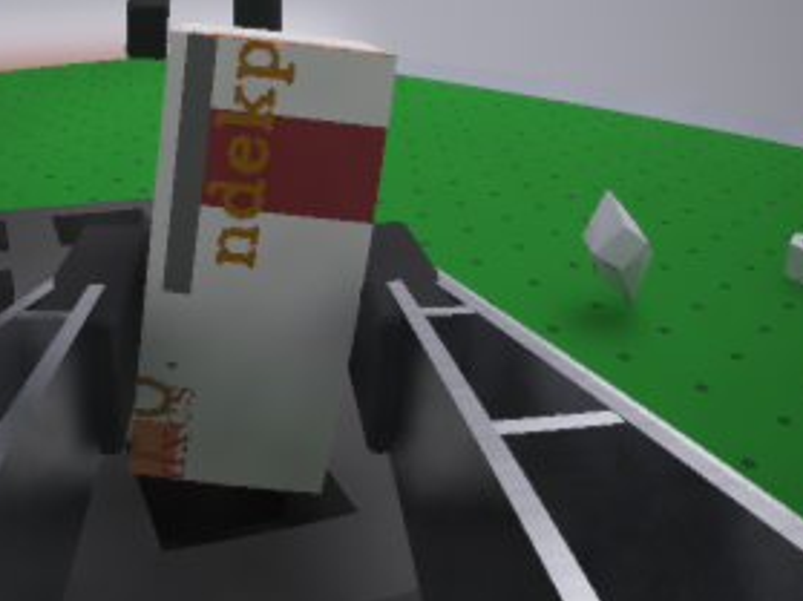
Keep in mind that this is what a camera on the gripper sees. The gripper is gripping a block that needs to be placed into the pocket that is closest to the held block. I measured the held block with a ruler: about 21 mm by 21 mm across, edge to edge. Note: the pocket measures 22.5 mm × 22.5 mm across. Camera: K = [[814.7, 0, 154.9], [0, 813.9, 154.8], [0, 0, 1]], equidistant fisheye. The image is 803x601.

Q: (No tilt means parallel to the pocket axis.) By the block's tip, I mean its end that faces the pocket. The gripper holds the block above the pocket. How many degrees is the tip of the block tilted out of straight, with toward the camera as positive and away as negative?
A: +2°
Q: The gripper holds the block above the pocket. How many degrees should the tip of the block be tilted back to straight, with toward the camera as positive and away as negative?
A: -2°
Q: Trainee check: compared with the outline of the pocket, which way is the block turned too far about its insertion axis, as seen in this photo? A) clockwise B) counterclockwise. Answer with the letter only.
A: A
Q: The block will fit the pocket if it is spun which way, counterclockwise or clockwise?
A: counterclockwise
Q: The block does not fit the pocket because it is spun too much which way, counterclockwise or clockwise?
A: clockwise
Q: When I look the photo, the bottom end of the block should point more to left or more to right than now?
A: right
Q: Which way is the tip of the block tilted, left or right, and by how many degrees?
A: Left, 7 degrees
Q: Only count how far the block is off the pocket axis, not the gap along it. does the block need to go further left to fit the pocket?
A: no
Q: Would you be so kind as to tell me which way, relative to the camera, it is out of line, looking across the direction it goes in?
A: Away from the camera
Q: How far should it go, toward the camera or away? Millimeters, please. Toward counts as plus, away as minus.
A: +2.4 mm
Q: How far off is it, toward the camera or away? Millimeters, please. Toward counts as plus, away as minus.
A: -2.4 mm
